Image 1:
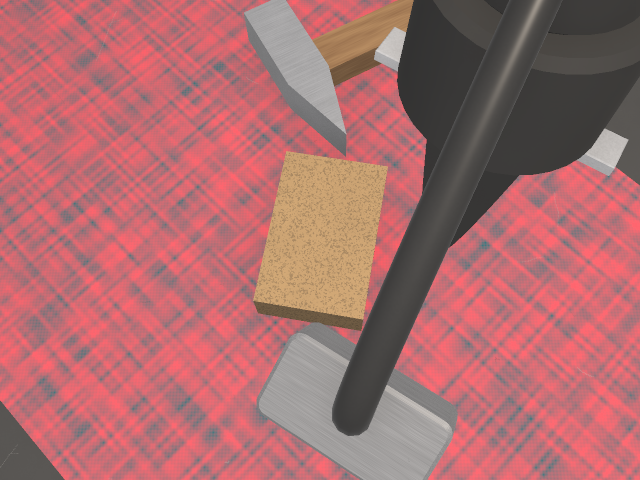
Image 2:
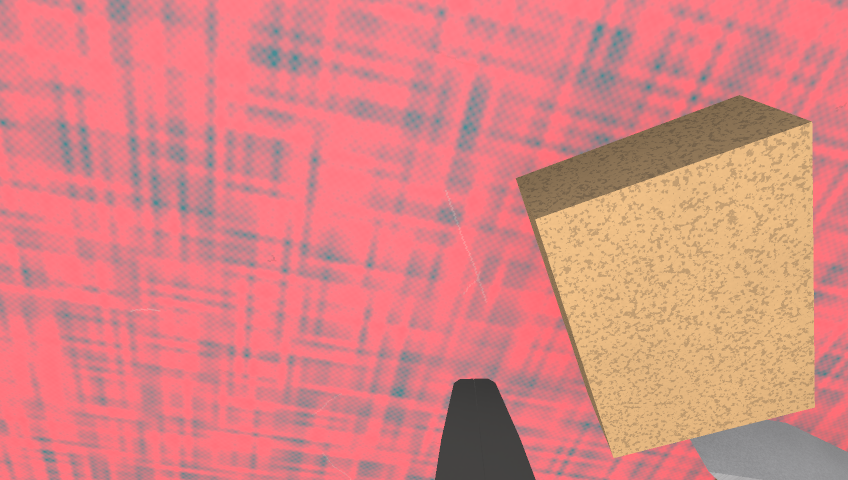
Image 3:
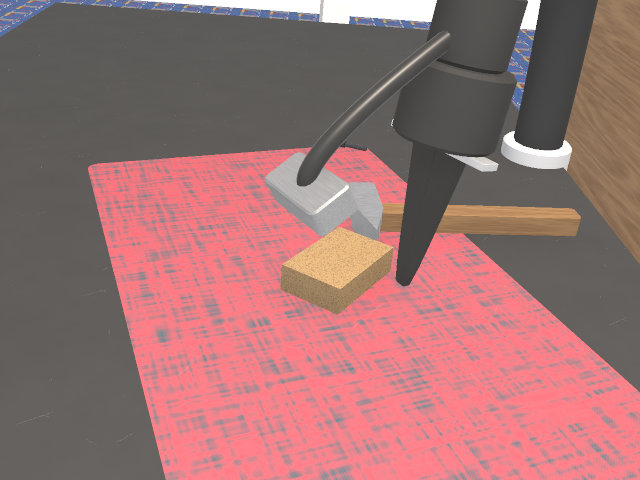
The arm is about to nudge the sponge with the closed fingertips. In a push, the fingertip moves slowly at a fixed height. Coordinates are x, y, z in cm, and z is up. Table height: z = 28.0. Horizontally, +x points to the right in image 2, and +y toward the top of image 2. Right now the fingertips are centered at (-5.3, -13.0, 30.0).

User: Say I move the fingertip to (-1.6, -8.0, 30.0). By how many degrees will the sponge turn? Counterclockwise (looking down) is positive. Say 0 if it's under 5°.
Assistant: -28

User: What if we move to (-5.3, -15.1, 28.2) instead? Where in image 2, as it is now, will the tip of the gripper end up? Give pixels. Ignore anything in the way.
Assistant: (465, 390)
